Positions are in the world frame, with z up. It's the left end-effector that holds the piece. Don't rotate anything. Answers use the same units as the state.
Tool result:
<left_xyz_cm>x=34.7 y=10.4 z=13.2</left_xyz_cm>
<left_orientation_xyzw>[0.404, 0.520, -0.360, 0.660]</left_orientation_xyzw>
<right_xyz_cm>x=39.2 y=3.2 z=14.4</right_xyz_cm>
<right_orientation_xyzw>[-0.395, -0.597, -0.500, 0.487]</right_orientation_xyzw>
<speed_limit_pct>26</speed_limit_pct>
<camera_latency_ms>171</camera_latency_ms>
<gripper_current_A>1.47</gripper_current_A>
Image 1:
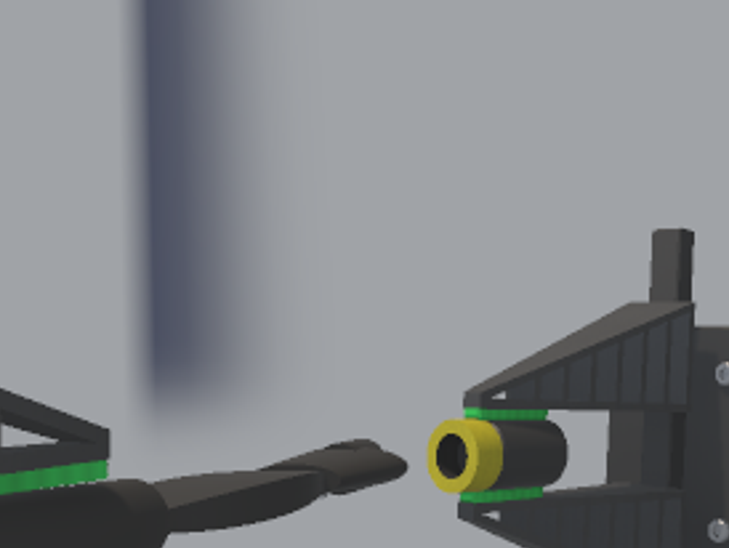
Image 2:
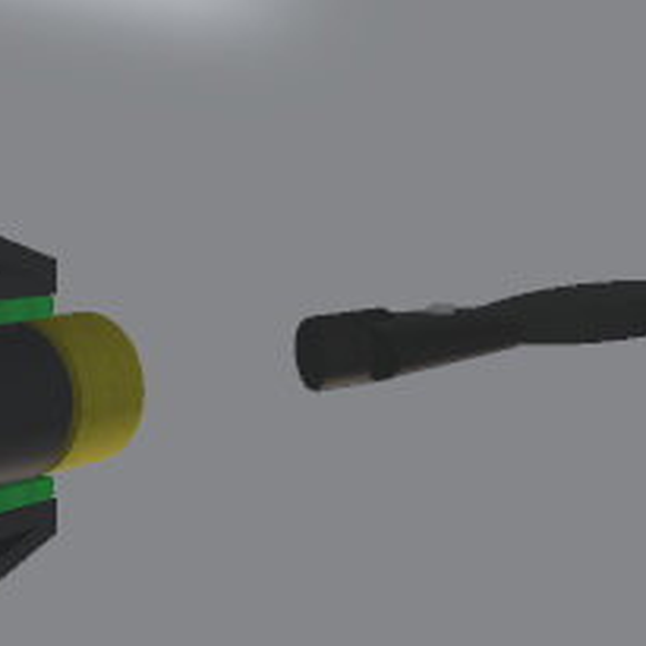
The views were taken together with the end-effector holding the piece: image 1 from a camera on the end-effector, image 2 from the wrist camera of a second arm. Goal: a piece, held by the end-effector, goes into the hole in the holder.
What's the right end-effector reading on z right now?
14.4
